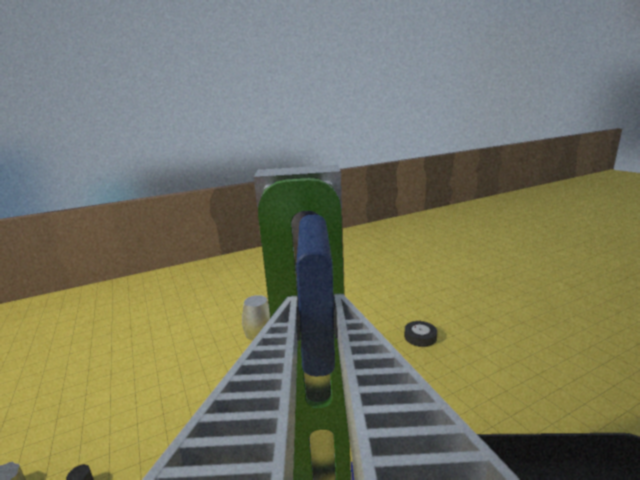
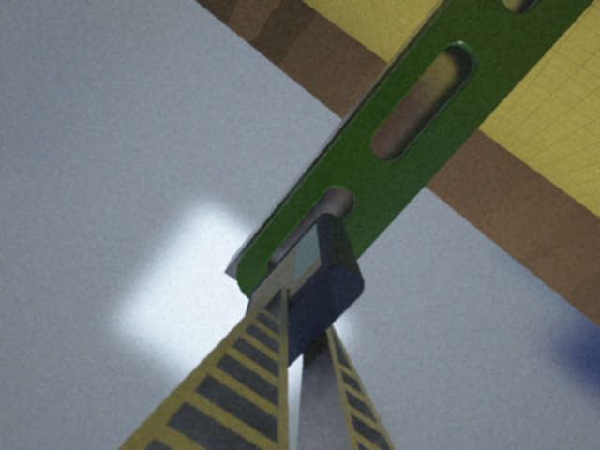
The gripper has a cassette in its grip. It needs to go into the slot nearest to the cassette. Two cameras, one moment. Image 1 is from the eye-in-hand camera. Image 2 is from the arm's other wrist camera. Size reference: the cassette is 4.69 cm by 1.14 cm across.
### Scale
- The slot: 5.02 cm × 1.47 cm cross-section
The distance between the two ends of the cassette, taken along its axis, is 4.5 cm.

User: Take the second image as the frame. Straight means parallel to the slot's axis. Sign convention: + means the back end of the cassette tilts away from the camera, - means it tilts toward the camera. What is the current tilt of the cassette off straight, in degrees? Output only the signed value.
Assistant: +2
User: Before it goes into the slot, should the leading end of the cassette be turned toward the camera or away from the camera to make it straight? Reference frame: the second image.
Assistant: away
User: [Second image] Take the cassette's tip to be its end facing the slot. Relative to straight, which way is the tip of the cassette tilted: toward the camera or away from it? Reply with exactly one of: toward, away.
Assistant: toward
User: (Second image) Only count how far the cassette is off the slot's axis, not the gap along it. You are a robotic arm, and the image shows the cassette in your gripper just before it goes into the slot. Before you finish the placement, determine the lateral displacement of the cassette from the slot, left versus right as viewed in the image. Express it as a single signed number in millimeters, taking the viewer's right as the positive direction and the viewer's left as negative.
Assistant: -5.5 mm
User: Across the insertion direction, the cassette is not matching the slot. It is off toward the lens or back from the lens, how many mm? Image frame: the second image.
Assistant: Back from the lens, 3.4 mm.
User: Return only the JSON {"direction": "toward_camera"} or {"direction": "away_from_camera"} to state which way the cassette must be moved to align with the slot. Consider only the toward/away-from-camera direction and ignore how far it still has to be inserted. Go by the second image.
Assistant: {"direction": "toward_camera"}
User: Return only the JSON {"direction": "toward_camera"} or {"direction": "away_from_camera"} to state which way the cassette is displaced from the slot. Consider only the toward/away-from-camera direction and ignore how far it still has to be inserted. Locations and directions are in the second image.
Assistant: {"direction": "away_from_camera"}
